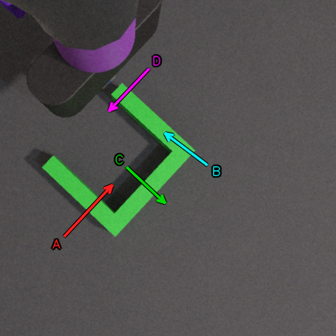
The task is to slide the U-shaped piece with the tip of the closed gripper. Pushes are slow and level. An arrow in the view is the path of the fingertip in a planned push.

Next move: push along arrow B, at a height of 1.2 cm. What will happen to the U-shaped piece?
It slides, and turns counterclockwise by about 20° (seen from above).
